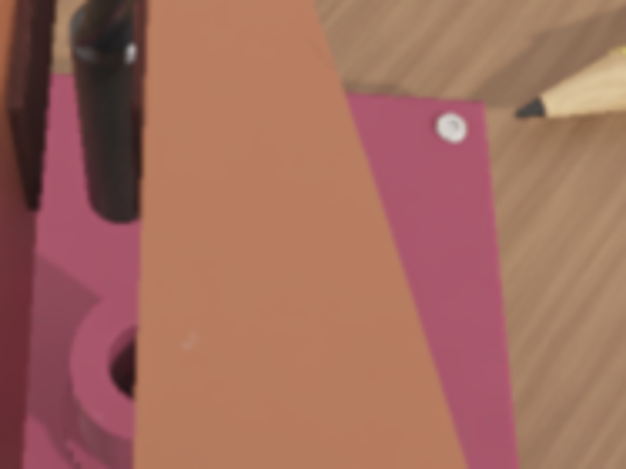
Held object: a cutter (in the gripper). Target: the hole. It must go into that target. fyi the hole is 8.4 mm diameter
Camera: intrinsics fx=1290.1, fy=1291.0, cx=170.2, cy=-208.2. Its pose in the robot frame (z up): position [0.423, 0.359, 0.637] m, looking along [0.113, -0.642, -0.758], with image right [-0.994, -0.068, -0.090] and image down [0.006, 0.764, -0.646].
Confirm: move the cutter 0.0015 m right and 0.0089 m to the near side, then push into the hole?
Not yet. Swing the cutter's back end 4 deg to the near side, pivoting on its leading end. Then make that move, and push it straight in.
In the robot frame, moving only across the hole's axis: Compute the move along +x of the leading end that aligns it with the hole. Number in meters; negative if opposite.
-0.0026
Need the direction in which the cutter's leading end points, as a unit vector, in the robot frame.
[0.08, 0.06, -1.00]
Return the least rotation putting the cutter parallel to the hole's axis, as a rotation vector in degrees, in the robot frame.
[-3, -1, 0]
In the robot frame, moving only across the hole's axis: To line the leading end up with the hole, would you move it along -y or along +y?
+y
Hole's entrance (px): [143, 360]
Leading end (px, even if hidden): [122, 194]
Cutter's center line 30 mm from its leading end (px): [110, 32]
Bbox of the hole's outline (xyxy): [107, 322, 180, 399]
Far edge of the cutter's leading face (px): [121, 167]
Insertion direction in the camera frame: [-0.01, 0.64, 0.77]
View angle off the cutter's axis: 26 deg
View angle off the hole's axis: 16 deg
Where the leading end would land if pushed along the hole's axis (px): [127, 283]
